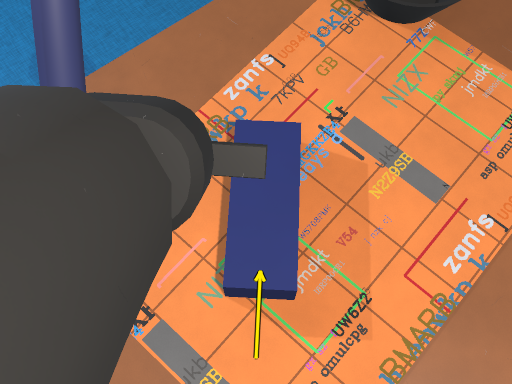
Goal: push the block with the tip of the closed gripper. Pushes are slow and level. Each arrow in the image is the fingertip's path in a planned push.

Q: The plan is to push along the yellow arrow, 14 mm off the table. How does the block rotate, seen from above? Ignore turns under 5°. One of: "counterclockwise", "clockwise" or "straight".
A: straight

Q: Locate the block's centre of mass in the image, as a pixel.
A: [264, 207]
